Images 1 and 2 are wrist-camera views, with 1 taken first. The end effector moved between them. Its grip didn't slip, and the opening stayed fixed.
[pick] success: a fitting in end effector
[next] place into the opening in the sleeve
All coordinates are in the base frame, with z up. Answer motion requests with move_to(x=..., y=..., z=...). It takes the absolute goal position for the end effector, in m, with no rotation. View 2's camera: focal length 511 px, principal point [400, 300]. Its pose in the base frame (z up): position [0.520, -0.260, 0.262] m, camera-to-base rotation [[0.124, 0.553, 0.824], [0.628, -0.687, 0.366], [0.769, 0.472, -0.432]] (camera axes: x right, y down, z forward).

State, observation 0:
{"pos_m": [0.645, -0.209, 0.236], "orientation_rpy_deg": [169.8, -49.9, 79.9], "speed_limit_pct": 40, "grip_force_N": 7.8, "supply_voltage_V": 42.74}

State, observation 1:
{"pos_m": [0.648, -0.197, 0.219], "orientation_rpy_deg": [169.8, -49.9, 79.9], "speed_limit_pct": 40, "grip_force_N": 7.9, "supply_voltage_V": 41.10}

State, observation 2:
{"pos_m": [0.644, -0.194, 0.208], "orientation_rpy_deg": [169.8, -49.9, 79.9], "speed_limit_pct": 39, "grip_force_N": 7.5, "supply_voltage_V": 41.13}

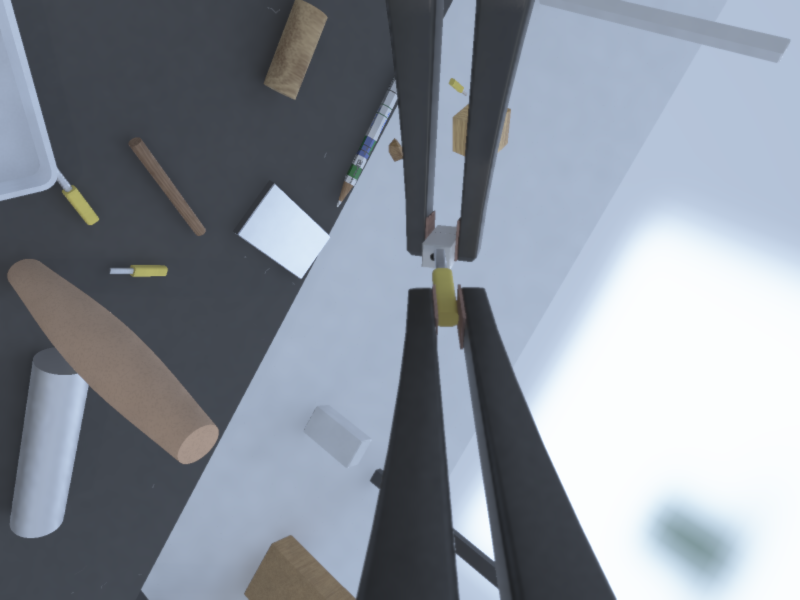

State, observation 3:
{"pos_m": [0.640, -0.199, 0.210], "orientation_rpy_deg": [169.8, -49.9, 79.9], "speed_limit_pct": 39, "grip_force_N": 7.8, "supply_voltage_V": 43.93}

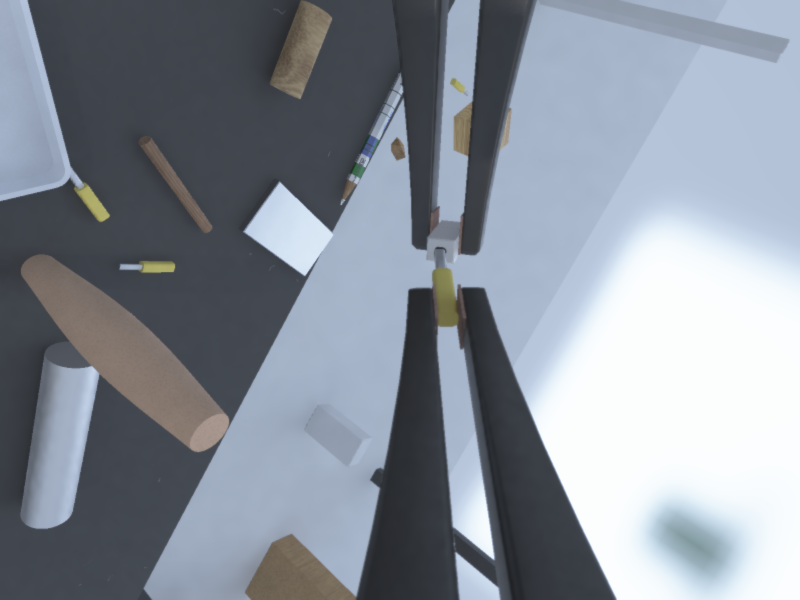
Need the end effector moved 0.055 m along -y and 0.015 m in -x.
move_to(x=0.625, y=-0.254, z=0.210)
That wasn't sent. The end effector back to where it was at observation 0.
move_to(x=0.645, y=-0.209, z=0.236)
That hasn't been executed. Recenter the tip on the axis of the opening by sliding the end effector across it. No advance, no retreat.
move_to(x=0.642, y=-0.201, z=0.209)
